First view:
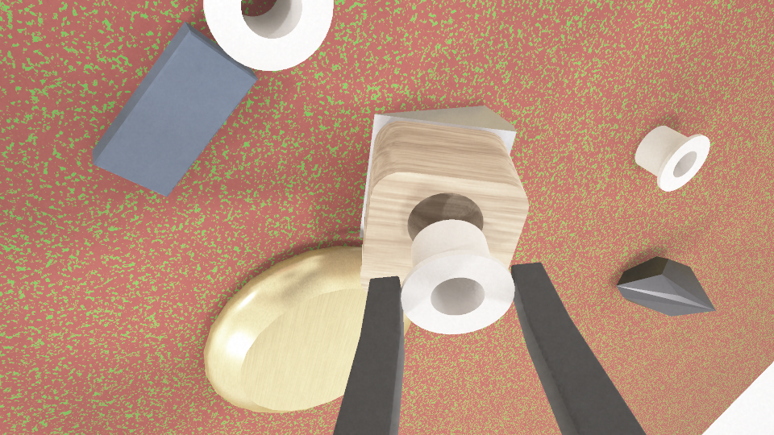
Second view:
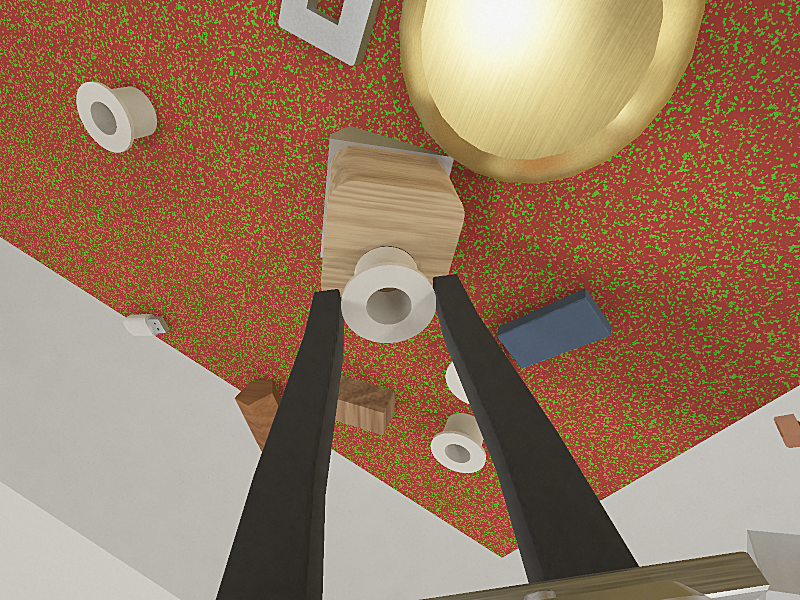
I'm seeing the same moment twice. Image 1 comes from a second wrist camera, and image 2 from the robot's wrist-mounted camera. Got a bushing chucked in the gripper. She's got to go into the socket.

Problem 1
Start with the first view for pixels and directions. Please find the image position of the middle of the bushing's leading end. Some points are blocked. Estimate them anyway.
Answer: [448, 249]
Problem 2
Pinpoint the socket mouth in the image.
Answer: [445, 225]
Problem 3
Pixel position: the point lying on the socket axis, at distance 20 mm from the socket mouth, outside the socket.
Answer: [451, 263]
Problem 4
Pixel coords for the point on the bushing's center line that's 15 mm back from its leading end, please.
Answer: [454, 281]
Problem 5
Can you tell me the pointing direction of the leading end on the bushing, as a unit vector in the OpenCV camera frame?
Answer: [-0.02, -0.61, 0.79]
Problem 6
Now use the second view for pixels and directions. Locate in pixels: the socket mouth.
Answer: [386, 273]
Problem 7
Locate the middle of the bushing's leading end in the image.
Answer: [386, 275]
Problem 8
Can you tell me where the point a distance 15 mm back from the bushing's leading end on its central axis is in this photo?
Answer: [388, 296]
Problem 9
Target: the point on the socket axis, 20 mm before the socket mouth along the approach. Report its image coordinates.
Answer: [390, 302]
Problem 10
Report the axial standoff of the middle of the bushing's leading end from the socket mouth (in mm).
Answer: 8 mm
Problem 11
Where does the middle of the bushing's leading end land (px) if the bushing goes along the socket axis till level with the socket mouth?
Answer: [384, 264]
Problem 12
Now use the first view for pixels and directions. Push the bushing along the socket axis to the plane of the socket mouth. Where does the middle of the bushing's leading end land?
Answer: [446, 235]
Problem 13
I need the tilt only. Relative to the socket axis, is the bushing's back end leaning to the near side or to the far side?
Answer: far side
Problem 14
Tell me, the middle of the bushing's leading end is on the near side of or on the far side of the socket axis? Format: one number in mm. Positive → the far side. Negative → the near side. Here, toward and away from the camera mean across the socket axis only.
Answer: 4
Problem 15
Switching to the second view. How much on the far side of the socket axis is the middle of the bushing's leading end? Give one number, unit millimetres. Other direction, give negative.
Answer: -4
